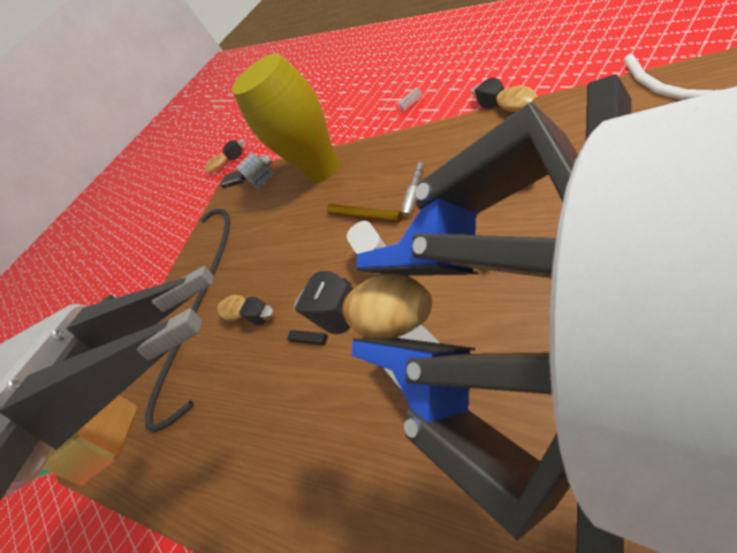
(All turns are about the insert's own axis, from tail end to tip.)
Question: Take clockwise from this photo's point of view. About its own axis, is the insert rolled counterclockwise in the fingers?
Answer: no
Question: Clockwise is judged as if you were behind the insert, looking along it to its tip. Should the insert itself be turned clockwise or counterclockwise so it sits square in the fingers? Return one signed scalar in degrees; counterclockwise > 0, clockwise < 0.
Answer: 27.2
